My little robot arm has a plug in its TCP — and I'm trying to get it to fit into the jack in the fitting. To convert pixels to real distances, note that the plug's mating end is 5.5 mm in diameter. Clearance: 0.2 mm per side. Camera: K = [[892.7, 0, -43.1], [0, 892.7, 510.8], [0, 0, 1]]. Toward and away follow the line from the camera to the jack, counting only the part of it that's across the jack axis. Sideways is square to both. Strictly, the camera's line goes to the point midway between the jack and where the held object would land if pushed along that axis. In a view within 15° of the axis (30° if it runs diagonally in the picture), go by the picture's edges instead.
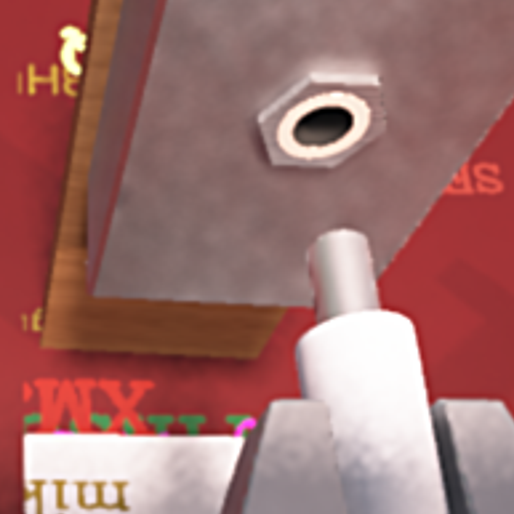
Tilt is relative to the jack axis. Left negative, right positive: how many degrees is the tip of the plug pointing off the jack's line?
-3°
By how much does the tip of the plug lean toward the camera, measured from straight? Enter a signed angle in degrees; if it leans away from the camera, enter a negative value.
2°
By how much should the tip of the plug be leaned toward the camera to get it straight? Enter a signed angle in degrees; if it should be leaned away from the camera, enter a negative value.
-2°
